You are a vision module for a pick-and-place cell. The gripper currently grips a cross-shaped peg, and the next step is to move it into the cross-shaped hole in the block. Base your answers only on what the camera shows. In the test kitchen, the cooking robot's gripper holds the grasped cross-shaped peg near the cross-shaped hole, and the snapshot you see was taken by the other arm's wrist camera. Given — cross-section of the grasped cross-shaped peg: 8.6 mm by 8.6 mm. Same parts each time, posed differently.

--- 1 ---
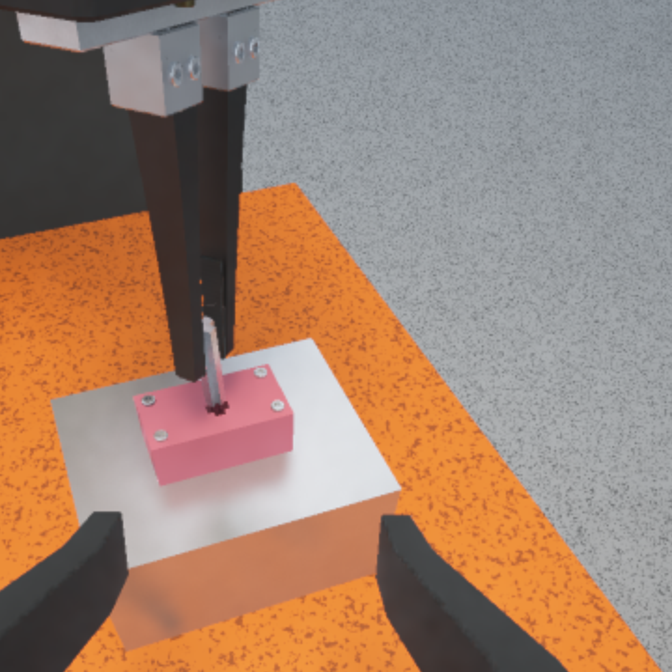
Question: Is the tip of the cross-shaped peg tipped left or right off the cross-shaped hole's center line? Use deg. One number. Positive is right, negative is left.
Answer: 2
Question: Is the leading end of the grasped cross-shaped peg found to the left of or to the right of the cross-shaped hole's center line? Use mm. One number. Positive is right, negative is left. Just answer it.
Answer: -0.7
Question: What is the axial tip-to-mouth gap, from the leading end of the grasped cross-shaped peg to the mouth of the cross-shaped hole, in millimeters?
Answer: 2.1 mm

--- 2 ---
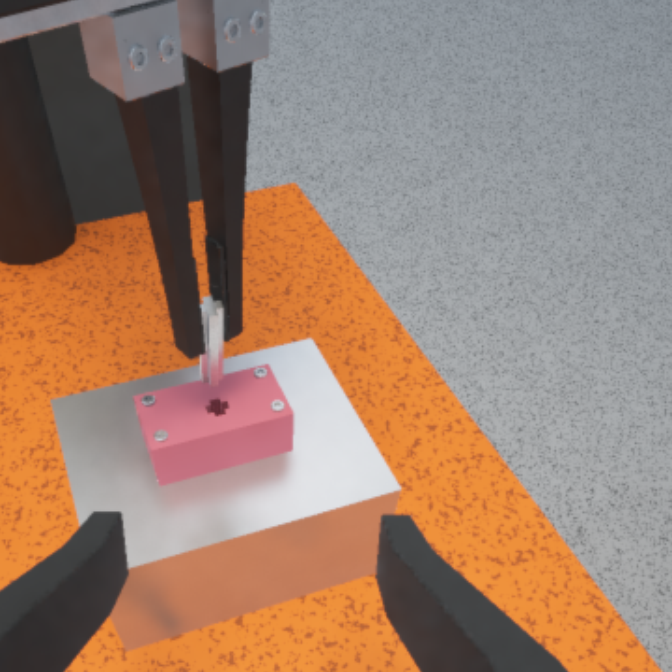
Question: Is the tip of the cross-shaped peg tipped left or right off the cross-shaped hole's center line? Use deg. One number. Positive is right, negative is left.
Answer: -3
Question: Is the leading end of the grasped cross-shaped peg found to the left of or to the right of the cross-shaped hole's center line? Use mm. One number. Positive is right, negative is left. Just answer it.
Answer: -1.2
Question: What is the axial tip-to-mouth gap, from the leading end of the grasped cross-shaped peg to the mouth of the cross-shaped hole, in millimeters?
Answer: 11.7 mm
